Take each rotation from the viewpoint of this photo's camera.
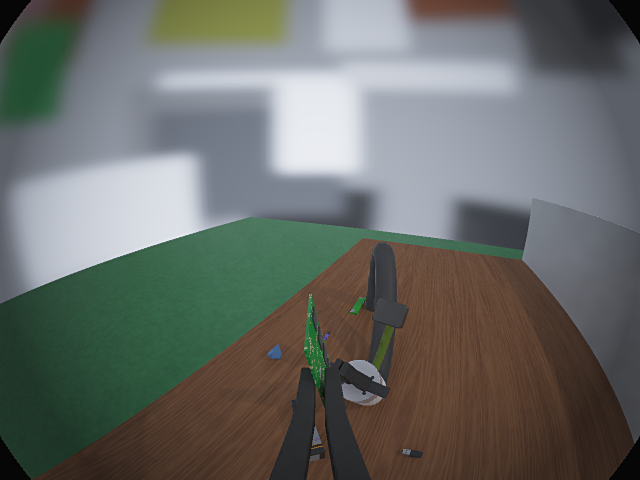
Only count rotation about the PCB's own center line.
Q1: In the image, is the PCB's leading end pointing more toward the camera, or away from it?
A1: away

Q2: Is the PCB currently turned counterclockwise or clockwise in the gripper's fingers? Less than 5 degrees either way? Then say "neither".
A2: counterclockwise
